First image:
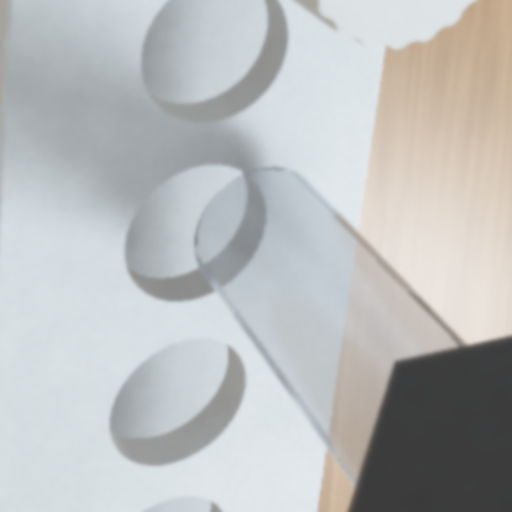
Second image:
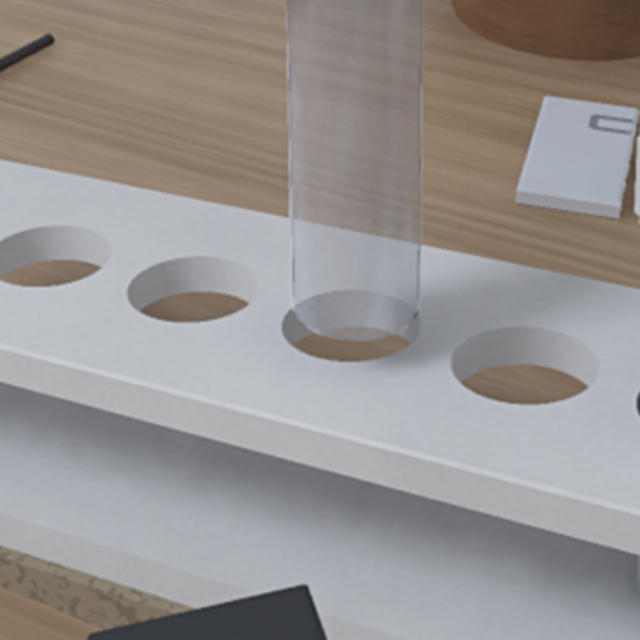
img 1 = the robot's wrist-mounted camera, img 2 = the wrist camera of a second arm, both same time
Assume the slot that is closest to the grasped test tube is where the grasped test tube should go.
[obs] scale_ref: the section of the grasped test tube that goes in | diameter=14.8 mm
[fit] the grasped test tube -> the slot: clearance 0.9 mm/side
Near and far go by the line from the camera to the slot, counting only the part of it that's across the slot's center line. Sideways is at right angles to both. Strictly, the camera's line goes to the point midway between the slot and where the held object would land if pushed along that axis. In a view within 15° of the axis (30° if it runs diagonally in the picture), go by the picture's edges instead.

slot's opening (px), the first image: (197, 234)
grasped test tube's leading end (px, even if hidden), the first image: (255, 225)
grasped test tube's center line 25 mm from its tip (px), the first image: (364, 355)
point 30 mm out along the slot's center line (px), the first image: (328, 394)
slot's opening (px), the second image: (351, 324)
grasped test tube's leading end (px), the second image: (356, 312)
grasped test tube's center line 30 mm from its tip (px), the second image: (354, 71)
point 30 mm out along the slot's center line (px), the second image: (343, 95)
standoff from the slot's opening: 4.8 mm
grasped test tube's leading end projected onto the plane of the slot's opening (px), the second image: (357, 347)
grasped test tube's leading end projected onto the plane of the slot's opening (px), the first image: (237, 205)
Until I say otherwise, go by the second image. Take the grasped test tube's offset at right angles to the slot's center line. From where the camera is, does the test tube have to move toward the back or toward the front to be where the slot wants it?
back
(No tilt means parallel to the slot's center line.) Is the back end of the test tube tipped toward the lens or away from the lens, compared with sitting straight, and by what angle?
Away from the lens, 2°
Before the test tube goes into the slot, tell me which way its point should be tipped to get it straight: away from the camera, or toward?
Away
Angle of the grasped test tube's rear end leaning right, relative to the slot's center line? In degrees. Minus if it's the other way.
+1
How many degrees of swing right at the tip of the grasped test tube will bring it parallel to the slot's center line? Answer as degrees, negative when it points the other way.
+1
